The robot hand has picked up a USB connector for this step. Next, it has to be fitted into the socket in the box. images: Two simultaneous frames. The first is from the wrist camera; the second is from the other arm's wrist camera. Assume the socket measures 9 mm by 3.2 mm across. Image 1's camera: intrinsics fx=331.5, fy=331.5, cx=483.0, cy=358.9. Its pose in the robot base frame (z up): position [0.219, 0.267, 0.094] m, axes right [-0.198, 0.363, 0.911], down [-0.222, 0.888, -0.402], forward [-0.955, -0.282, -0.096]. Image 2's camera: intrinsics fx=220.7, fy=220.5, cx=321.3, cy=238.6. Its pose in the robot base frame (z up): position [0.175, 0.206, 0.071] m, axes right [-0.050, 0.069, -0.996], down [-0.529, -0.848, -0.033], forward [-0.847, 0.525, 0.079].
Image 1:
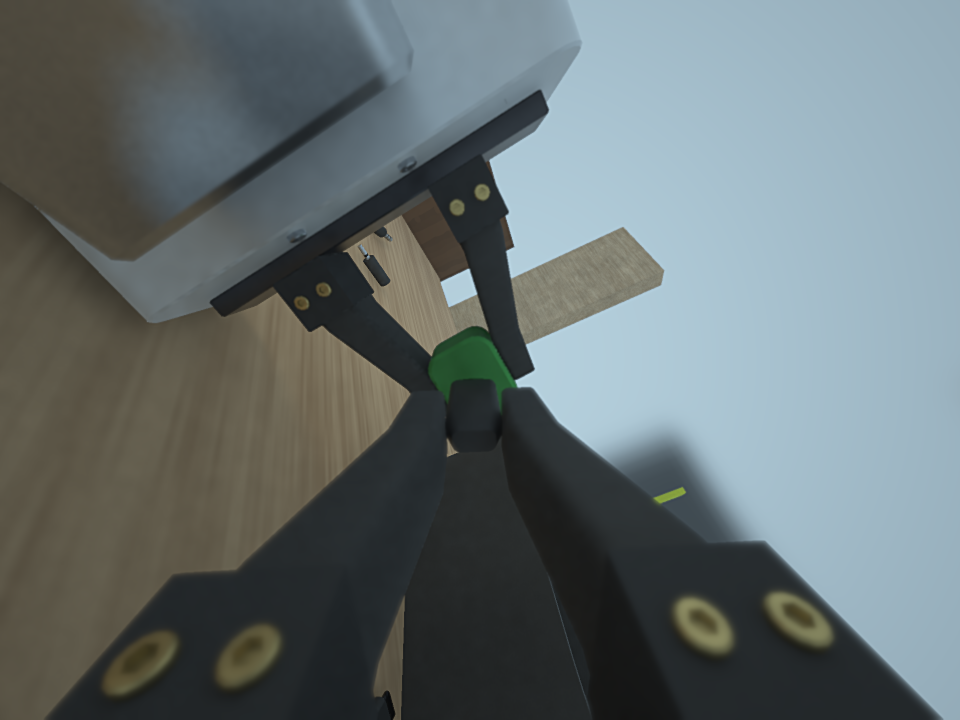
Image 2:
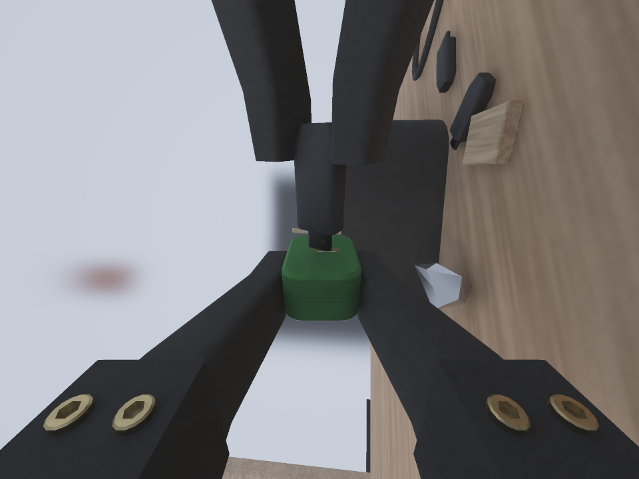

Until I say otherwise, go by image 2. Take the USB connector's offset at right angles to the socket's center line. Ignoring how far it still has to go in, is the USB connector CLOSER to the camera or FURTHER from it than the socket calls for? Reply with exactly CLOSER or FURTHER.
CLOSER

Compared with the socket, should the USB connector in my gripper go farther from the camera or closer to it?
It should go farther from the camera.

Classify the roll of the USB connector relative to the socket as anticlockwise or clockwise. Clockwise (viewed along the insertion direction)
clockwise

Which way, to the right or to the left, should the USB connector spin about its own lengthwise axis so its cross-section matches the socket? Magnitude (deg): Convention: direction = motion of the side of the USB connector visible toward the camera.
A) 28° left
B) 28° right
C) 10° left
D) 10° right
B

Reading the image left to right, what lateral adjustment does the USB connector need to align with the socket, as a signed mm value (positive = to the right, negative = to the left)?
+2 mm

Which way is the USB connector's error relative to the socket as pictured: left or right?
Left
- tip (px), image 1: (473, 381)
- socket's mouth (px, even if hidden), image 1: (472, 390)
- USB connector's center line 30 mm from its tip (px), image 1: (473, 428)
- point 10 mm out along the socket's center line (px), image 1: (472, 403)
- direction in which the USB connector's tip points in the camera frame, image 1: [-0.04, -0.32, 0.95]
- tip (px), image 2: (320, 248)
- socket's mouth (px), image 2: (326, 249)
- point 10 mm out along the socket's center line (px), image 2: (326, 222)
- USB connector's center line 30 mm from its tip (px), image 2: (319, 148)
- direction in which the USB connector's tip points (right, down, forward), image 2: [0.00, 0.91, 0.40]
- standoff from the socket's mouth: 2 mm
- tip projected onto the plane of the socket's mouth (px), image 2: (320, 254)
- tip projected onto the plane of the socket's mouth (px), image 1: (472, 379)
